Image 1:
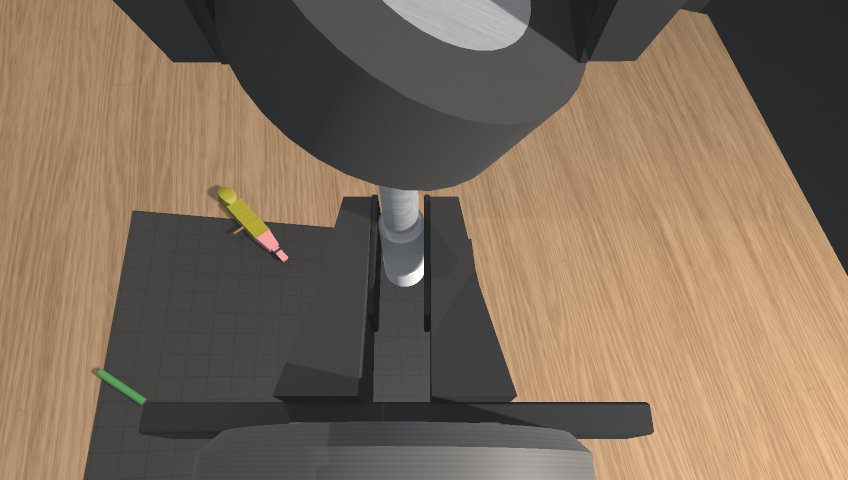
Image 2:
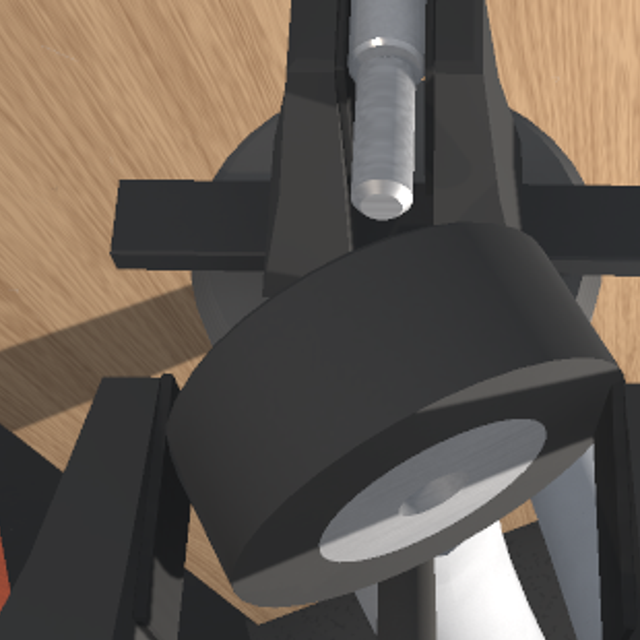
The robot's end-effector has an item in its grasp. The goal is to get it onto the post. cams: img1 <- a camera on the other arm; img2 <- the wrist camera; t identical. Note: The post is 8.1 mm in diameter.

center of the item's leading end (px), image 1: [381, 48]
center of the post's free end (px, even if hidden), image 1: [396, 166]
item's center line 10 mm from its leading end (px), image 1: [410, 2]
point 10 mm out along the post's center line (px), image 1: [394, 134]
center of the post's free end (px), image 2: [381, 207]
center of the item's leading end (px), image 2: [361, 364]
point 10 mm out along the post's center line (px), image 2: [378, 272]
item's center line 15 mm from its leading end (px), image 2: [420, 468]
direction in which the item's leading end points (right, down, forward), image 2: [-0.46, -0.83, 0.31]
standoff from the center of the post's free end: 26 mm
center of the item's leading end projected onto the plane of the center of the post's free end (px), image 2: [369, 185]
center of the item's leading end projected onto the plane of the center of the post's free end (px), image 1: [390, 147]

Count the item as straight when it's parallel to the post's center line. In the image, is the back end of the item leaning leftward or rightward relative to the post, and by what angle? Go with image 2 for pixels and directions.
Rightward, 29°

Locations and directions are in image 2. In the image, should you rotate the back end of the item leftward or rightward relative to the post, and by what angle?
Leftward, 29°

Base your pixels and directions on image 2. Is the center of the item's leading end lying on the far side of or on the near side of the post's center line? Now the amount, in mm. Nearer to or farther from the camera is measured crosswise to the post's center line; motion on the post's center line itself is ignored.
near side, 4 mm

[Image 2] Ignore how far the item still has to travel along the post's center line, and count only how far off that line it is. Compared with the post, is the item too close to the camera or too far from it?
Too close

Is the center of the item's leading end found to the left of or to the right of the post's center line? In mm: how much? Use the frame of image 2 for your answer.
left, 2 mm

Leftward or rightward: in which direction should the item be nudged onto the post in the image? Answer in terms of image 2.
Rightward

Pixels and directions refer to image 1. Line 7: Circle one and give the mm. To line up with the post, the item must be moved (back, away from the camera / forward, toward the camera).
Forward, toward the camera, 5 mm

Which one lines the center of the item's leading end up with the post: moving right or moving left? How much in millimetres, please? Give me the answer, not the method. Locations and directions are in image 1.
right, 1 mm

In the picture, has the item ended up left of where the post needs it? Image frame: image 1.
Yes
